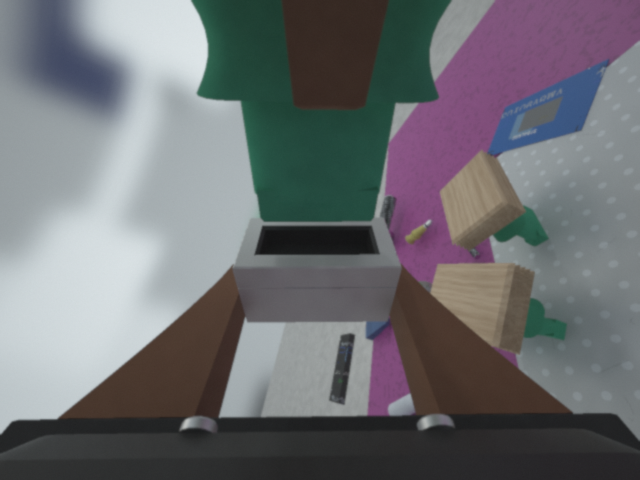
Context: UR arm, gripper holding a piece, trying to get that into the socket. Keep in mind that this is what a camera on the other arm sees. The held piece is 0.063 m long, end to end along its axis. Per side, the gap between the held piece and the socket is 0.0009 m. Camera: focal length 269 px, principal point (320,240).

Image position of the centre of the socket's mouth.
(317,239)
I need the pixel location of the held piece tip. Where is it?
(317,212)
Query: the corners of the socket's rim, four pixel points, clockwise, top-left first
(264,227), (369,227), (375,252), (258,252)
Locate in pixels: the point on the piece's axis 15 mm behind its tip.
(317,161)
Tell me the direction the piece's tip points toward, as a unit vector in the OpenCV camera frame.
[-0.02, 0.77, 0.64]
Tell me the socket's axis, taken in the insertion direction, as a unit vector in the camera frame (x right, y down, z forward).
[0.00, 0.78, 0.62]
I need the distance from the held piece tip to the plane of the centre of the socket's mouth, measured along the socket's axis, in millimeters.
7.1
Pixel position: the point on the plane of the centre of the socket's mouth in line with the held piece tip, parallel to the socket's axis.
(317,232)
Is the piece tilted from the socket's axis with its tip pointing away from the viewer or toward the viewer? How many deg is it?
1° away
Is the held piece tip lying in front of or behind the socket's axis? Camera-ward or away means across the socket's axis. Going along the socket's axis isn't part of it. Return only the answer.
behind
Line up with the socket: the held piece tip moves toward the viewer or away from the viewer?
toward
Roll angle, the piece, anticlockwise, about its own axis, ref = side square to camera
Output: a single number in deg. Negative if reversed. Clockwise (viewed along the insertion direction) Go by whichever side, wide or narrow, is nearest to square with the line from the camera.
2
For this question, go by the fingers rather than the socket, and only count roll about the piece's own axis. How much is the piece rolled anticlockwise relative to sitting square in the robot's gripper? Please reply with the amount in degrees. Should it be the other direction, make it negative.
0
